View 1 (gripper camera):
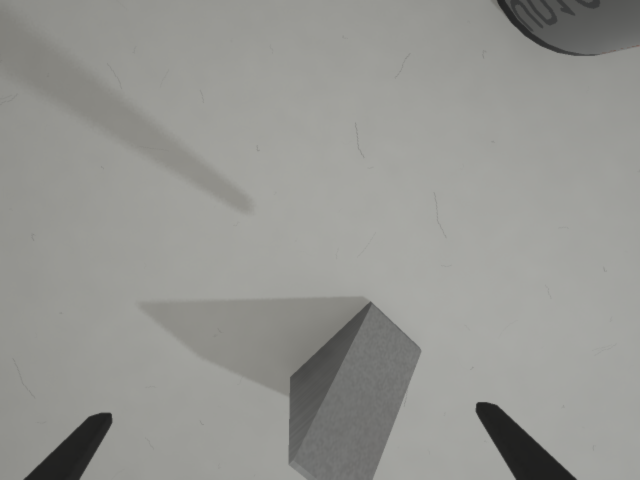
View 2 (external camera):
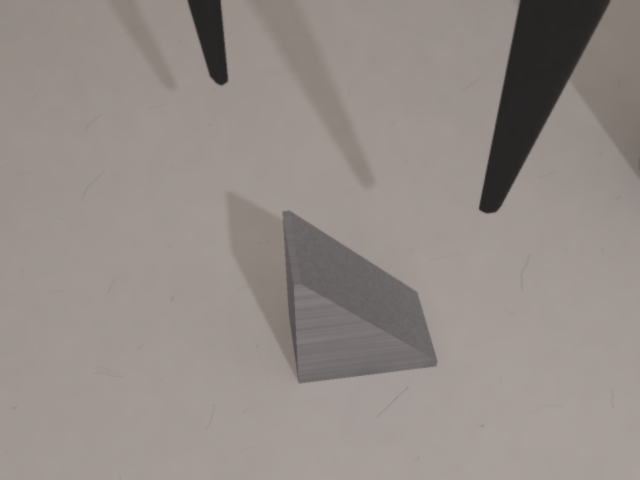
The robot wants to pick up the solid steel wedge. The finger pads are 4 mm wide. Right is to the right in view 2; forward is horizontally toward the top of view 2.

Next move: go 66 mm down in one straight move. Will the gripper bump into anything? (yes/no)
yes
